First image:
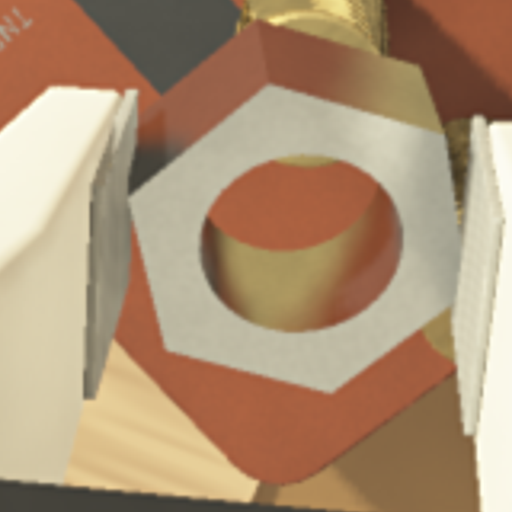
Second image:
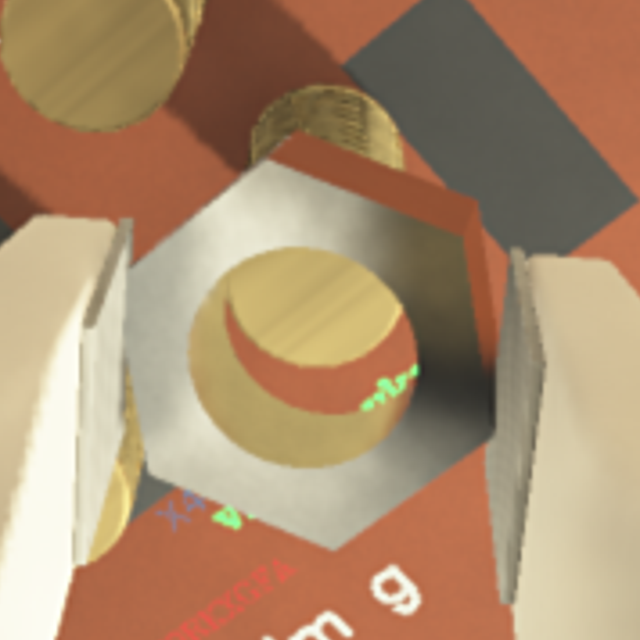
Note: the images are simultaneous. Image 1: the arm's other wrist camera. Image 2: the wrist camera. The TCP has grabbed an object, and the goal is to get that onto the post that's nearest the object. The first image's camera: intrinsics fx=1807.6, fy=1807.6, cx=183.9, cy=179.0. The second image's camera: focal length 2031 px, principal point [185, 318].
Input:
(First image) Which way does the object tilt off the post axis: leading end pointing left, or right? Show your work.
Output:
Leading end at [286, 169]
10 mm back along its center line: [297, 224]
If it were straight, that would be at [282, 209]
The difference has a component of 16.0 px right
At about 12.08 px/mm, that's 16.0 / 12.08 = 1.3 mm
Its rear end leans asin(1.3 / 10) = 7° that way, so its leading end points left
Final answer: Left
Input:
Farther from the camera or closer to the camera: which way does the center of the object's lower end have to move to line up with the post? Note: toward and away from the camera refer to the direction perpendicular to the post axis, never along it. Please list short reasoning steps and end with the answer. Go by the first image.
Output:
The first image: leading end at [286, 169], post at [307, 92]
The second image: leading end at [328, 313], post at [315, 286]
Let g be the gap along the axis, d the offset away from the first image's camera, and s the offset to the right in the first image
s ≈ -1.2 mm
In the first image it looks 6.9 mm out along the axis: 0.29 g + 0.96 d + 0.01 s = 6.9
In the second image it looks 2.0 mm out along the axis: 0.37 g - 0.93 d - 0.01 s = 2.0
Solving: g = 13.3 mm, d = 3.2 mm
Final answer: Closer
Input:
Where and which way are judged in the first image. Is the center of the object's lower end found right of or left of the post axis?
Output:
Left
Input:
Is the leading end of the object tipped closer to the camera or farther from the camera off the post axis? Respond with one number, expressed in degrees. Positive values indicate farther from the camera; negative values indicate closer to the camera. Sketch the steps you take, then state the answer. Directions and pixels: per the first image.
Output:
Leading end at [286, 169]
10 mm back along its center line: [297, 224]
If it were straight, that would be at [282, 209]
The difference has a component of 14.5 px farther from the camera
At about 11.26 px/mm, that's 14.5 / 11.26 = 1.3 mm
Its rear end leans asin(1.3 / 10) = 7° that way, so its leading end points closer to the camera
Final answer: -7
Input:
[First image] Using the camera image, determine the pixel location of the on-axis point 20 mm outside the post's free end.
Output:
[301, 161]
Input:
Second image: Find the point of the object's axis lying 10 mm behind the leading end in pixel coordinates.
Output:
[308, 346]
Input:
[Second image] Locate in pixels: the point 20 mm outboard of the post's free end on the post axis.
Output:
[306, 383]
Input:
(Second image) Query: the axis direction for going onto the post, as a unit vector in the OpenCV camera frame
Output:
[0.09, -0.38, 0.92]
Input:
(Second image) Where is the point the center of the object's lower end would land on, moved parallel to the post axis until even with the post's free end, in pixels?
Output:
[332, 253]
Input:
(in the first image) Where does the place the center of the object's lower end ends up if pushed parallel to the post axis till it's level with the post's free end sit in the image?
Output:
[291, 122]
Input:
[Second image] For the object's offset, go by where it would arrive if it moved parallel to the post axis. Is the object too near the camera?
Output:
Yes
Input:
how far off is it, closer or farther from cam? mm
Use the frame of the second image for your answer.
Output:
closer, 3.1 mm
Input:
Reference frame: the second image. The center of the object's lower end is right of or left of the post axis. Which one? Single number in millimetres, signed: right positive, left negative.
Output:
1.3
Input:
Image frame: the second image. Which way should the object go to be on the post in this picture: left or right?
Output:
left
